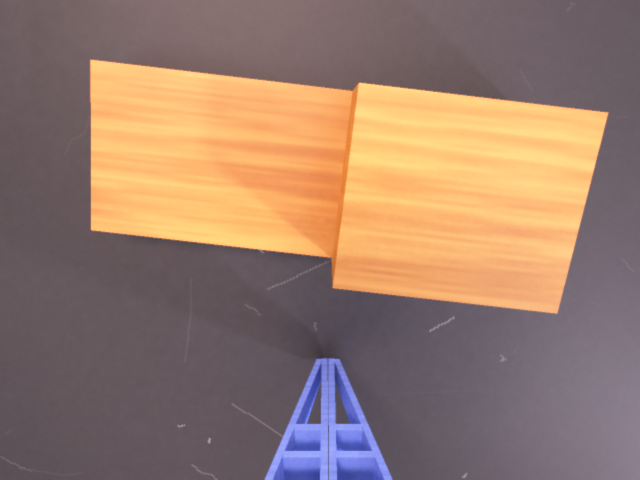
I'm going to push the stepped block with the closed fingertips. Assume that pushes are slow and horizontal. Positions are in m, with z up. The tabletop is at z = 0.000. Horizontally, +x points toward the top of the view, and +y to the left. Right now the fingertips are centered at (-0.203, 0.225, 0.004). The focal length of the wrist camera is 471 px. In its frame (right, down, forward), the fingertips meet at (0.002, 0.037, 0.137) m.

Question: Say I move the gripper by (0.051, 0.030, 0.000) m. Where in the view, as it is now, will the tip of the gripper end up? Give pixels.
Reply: (215, 190)

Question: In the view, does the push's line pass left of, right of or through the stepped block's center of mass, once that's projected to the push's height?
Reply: Left of it

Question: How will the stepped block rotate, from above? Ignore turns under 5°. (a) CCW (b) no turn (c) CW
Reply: c
